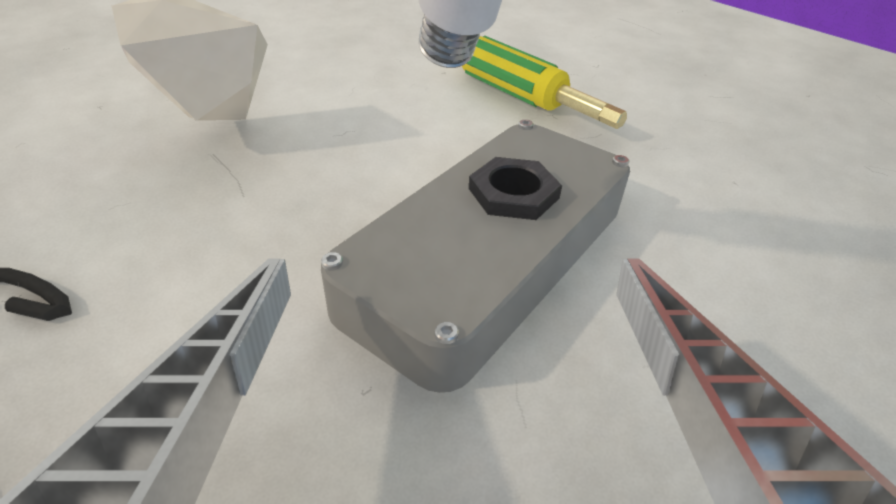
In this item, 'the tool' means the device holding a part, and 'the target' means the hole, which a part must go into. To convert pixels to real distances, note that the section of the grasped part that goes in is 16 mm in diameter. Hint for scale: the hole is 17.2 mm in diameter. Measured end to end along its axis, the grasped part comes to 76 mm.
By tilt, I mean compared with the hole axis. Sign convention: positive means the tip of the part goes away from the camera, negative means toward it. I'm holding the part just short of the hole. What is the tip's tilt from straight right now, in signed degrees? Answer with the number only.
24
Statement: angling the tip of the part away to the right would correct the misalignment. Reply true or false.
true
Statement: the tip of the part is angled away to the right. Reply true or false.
false
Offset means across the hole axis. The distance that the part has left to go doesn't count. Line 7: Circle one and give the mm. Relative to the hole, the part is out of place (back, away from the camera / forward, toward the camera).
Forward, toward the camera, 5.6 mm
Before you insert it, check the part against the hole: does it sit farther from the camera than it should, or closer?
Closer
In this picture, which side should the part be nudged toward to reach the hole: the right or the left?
It should be nudged toward the right.
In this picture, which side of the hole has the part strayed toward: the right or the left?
It has strayed toward the left.
